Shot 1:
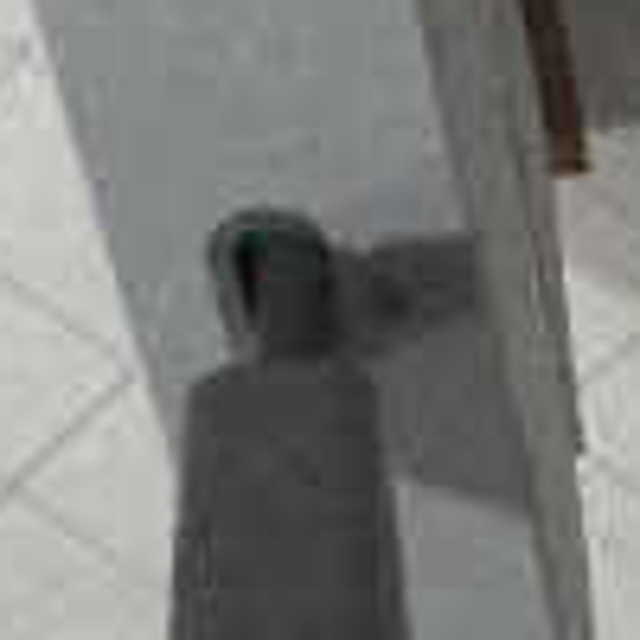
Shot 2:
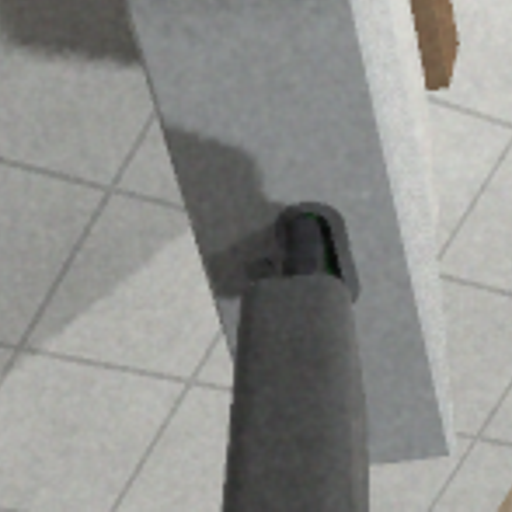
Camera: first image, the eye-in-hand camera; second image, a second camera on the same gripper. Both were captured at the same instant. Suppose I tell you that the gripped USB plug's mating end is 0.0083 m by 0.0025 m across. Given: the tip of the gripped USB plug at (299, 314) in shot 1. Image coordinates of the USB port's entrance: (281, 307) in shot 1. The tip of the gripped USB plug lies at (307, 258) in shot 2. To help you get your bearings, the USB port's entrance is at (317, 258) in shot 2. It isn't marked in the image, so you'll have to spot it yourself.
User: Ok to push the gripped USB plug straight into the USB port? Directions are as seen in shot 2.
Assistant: Not yet. Roll the gripped USB plug 4 deg counterclockwise, as seen from its rear end. Shift the gripped USB plug 0.7 mm right. Then slide it straight in.
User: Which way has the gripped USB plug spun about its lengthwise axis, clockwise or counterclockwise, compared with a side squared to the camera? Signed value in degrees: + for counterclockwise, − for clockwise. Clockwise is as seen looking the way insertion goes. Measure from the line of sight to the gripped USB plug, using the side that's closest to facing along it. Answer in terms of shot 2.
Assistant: 8
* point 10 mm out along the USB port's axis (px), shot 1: (276, 561)
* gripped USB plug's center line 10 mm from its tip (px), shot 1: (296, 568)
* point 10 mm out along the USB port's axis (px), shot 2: (315, 392)
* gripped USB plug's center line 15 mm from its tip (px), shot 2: (302, 473)
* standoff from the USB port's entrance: 0.1 mm
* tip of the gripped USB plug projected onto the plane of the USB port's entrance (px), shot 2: (307, 256)
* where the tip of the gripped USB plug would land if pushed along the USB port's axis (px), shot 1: (299, 310)
